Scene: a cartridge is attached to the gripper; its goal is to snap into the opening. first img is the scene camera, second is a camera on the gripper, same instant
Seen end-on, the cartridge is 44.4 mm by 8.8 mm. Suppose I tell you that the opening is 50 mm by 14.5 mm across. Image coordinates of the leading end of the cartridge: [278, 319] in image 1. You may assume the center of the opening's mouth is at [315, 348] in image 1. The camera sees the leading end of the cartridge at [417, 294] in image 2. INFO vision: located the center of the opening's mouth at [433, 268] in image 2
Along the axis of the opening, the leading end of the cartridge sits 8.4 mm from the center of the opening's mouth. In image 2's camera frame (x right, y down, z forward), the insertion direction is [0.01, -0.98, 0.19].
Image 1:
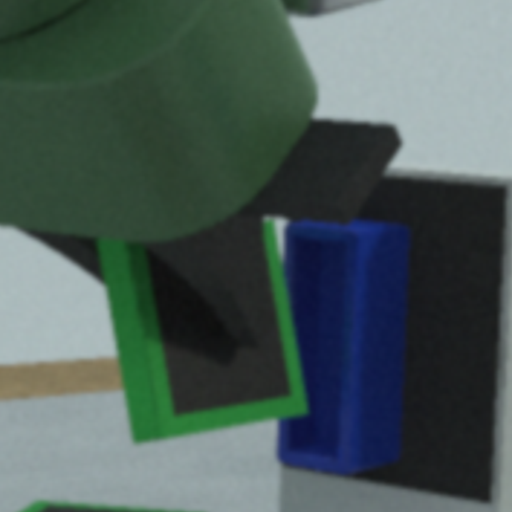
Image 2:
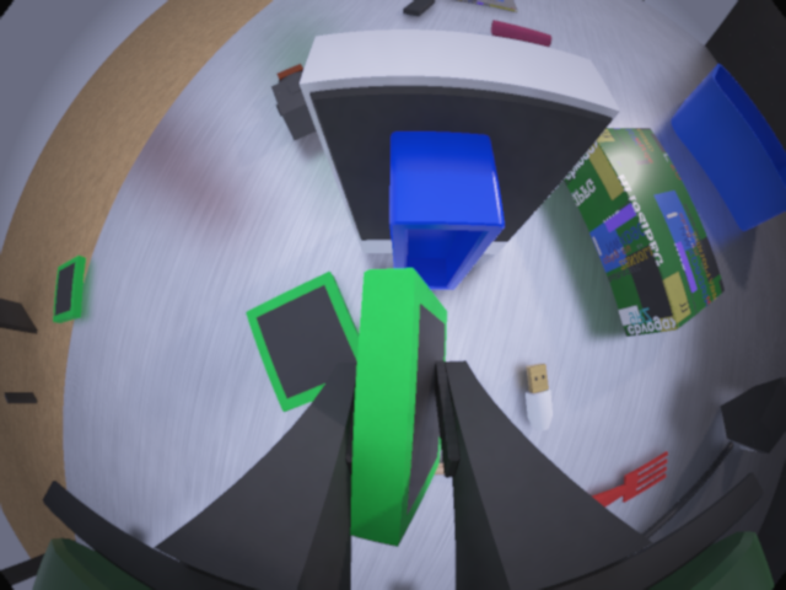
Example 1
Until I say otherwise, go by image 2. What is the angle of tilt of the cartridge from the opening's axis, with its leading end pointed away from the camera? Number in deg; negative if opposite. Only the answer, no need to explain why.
0
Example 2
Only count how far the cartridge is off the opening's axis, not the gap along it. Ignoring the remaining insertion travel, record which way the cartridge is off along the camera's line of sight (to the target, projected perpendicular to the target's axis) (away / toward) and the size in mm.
Toward, 7 mm
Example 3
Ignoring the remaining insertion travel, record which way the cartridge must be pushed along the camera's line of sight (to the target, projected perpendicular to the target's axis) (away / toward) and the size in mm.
Away, 7 mm
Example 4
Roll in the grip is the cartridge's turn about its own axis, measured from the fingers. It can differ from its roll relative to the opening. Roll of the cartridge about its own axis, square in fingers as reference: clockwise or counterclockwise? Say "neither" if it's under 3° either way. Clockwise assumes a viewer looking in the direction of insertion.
Counterclockwise
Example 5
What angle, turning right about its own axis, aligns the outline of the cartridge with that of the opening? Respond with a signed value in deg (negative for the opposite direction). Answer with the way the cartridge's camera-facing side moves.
15
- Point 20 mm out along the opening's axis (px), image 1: [262, 357]
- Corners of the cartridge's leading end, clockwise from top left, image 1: [249, 228], [274, 223], [307, 410], [281, 415]
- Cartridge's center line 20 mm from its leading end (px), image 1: [219, 326]
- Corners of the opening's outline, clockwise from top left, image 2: [408, 230], [485, 232], [446, 288], [405, 288]
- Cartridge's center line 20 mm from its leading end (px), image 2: [413, 381]
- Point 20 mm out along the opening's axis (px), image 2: [435, 345]
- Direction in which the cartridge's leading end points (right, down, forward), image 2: [0.05, -0.98, 0.19]
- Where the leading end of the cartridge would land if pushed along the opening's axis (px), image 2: [417, 260]
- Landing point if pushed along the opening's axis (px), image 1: [300, 316]
